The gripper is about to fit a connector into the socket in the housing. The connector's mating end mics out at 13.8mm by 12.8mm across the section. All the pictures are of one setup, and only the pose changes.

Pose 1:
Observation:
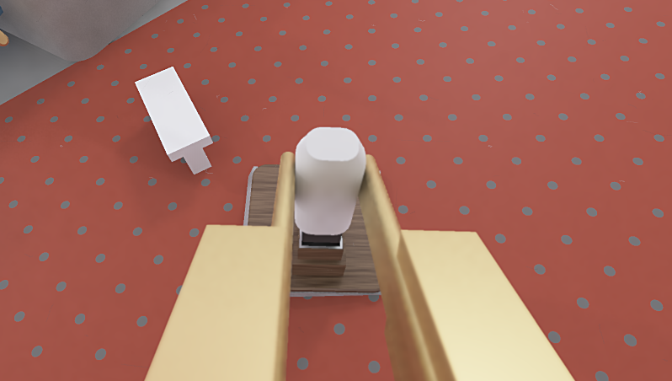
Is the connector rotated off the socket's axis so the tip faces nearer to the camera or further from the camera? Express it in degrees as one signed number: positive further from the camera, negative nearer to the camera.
0
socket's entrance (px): [320, 230]
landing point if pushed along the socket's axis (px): [320, 230]

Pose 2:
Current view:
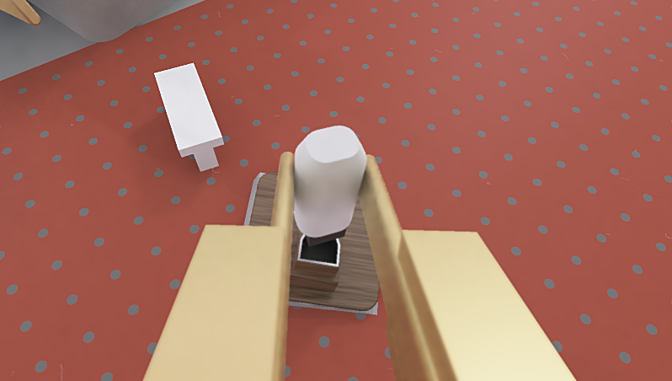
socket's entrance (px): [320, 245]
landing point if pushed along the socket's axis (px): [317, 239]

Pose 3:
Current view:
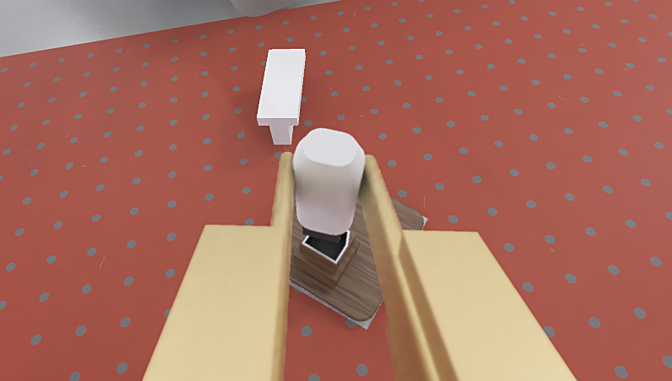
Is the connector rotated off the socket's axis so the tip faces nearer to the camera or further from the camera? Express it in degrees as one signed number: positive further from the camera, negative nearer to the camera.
2
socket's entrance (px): [328, 238]
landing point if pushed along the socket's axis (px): [323, 237]

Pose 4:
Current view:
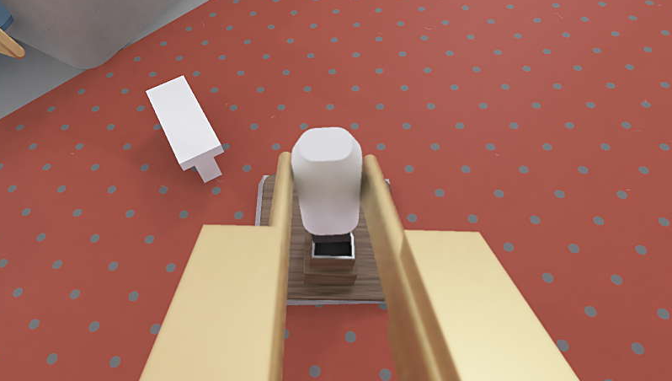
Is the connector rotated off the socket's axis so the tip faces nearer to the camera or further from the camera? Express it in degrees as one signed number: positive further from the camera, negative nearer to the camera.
1
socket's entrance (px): [333, 239]
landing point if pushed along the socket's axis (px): [329, 234]

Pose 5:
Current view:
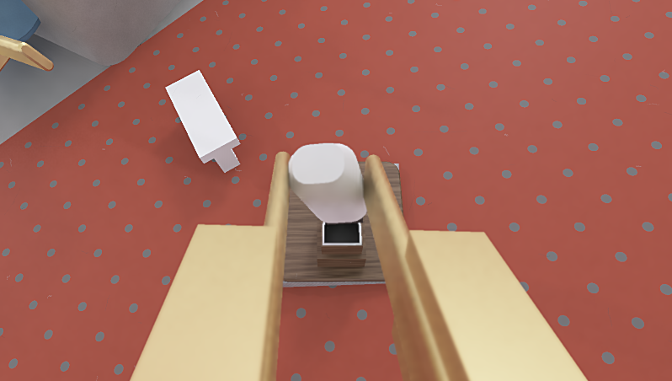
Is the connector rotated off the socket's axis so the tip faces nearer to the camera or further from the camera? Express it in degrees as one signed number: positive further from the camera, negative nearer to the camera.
11
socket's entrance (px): [341, 228]
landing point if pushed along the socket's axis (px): [343, 223]

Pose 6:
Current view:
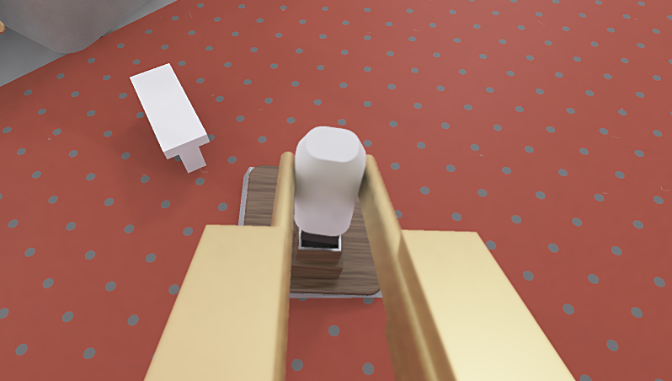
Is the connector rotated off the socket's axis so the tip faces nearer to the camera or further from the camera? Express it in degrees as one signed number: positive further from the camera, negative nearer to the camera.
1
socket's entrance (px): [320, 231]
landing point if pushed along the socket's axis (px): [320, 231]
